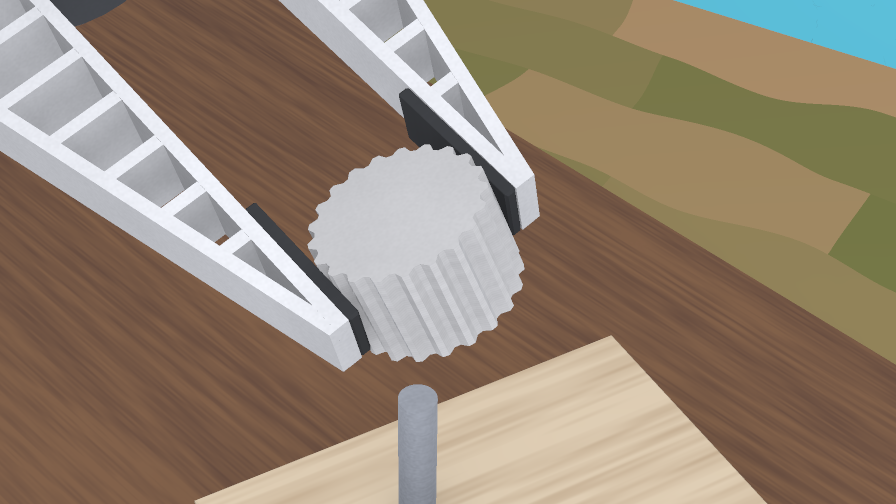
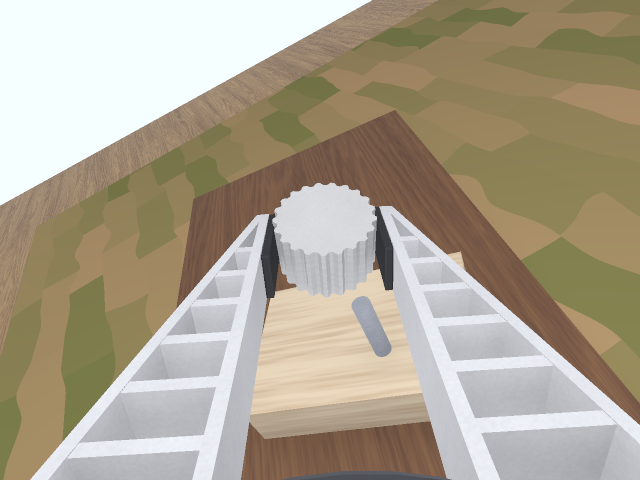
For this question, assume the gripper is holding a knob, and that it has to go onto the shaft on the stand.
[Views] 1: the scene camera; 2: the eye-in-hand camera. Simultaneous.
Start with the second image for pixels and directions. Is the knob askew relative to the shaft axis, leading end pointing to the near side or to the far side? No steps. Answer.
far side
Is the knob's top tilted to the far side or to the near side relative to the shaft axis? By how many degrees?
near side, 14°
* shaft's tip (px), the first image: [417, 398]
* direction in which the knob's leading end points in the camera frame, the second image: [0.06, 0.68, 0.73]
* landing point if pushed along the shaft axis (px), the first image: [435, 391]
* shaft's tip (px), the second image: [360, 303]
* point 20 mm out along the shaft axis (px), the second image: [342, 267]
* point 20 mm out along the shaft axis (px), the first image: [418, 321]
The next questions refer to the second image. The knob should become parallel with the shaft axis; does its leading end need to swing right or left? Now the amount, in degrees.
right, 15°
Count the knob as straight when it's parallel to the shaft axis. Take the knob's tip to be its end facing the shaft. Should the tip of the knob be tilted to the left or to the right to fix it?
The tip should be tilted to the right.
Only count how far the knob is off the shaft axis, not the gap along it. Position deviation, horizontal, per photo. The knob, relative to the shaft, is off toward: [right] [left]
Left
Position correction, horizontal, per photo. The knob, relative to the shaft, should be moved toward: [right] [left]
Right
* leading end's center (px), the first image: [436, 291]
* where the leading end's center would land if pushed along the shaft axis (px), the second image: [351, 305]
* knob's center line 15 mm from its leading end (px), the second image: [325, 229]
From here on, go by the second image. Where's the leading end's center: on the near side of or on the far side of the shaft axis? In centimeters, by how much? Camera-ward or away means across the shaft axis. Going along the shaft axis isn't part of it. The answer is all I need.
far side, 0.13 cm
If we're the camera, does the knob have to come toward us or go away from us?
toward us
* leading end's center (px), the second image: [327, 258]
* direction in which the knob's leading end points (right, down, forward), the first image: [0.33, 0.68, 0.65]
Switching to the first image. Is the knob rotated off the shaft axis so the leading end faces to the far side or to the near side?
far side
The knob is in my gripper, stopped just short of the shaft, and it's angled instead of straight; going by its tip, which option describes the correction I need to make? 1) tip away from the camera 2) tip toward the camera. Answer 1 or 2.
2
